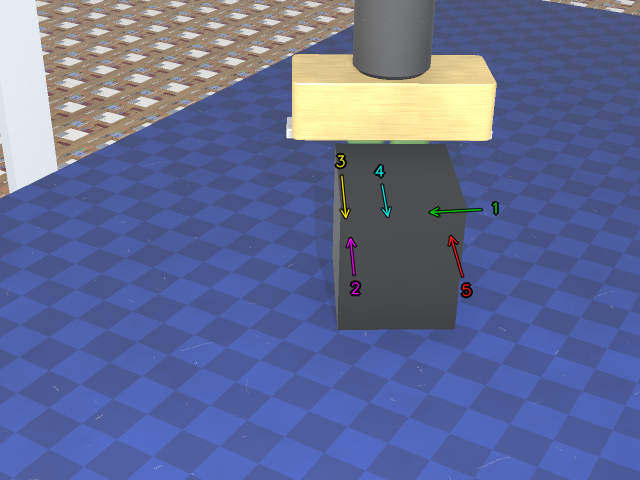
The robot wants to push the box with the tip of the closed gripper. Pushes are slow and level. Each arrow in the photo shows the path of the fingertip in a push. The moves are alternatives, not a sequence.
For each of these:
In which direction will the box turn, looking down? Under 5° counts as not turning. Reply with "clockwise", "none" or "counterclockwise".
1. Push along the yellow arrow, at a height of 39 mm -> counterclockwise
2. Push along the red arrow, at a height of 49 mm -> counterclockwise
